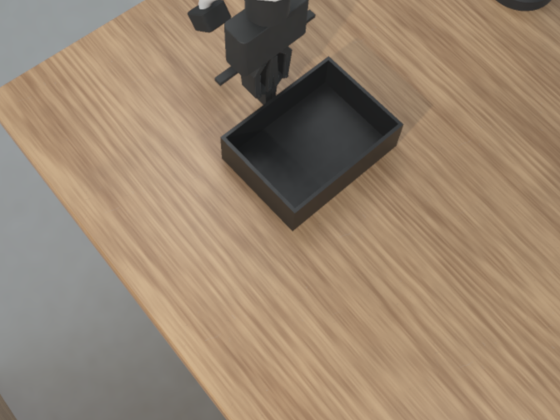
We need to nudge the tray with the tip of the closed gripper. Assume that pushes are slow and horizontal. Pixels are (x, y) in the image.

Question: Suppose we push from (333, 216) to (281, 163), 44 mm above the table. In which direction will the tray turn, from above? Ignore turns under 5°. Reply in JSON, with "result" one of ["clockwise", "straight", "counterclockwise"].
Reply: {"result": "clockwise"}
